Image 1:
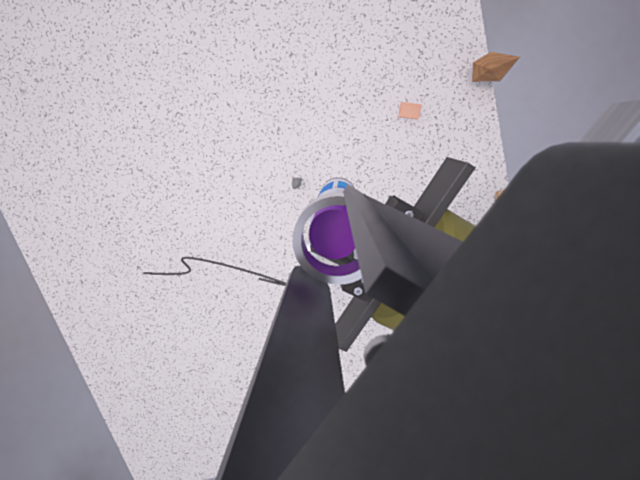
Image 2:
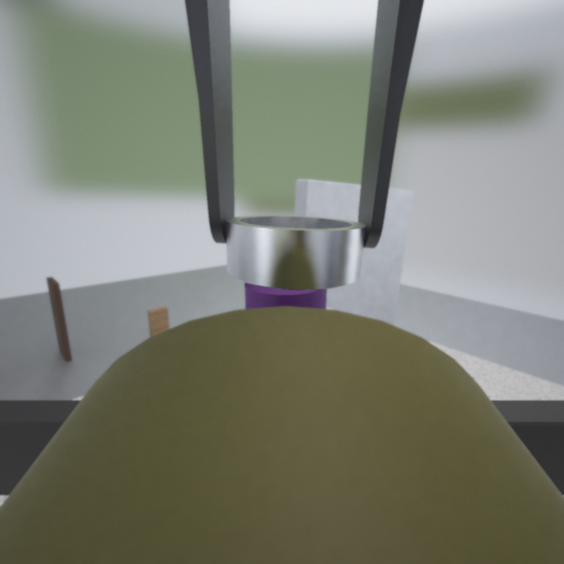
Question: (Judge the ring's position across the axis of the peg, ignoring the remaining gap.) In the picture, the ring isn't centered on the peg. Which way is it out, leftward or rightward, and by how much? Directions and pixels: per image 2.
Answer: Rightward, 2 mm

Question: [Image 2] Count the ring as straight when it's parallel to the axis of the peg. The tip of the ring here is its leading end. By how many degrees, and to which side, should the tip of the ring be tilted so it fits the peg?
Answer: 2° to the right

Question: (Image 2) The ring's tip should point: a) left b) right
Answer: b
